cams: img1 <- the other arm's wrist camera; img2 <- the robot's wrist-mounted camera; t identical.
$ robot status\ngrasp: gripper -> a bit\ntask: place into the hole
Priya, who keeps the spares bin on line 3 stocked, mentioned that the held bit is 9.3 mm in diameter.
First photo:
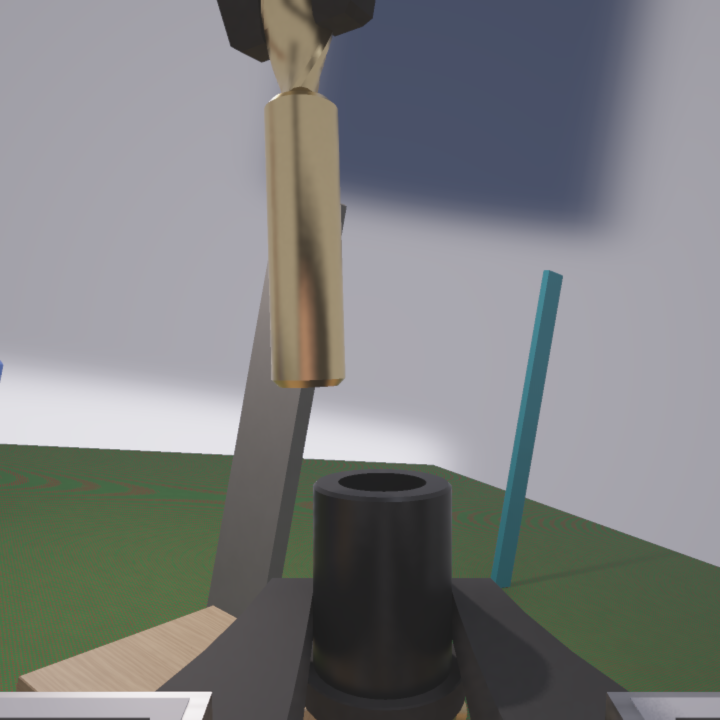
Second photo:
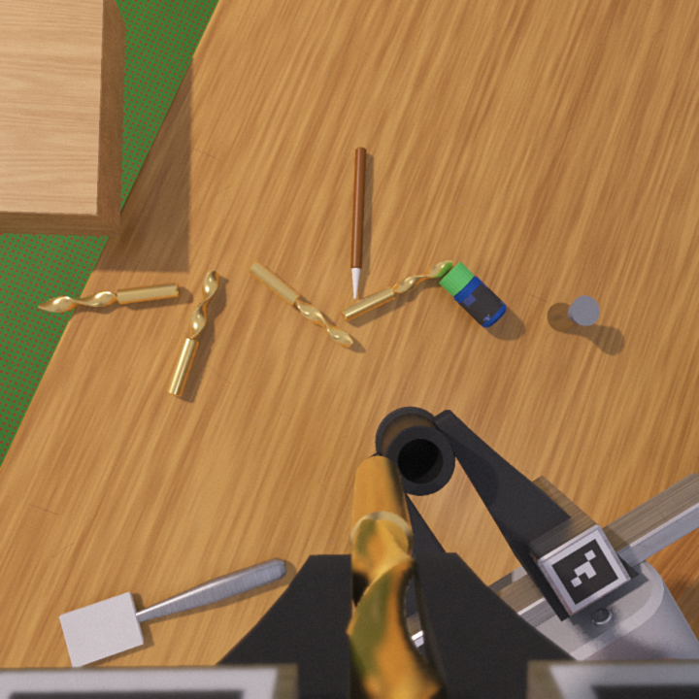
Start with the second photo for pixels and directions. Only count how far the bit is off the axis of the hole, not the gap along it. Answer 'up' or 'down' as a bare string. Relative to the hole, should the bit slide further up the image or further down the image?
up
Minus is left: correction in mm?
10 mm
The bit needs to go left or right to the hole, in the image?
Right
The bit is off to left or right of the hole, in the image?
Left
